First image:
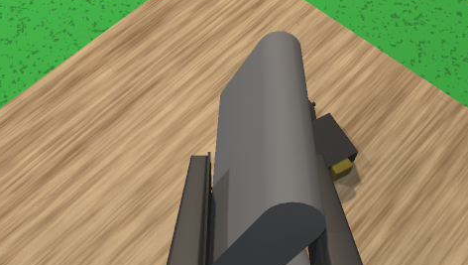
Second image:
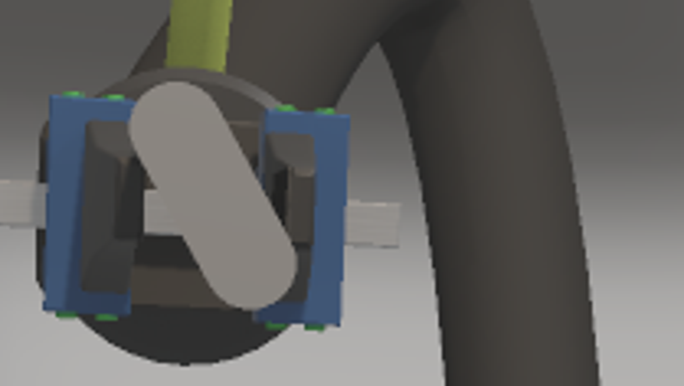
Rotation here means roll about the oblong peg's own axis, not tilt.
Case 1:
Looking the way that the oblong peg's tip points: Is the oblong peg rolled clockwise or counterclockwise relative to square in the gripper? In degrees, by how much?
Clockwise, 31.2°
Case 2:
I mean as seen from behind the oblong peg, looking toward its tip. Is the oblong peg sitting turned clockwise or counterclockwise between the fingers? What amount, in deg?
Clockwise, 31.2°
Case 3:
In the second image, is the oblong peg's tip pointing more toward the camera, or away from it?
Toward
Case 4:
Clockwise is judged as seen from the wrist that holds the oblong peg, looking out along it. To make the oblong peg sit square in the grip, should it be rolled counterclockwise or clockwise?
Counterclockwise
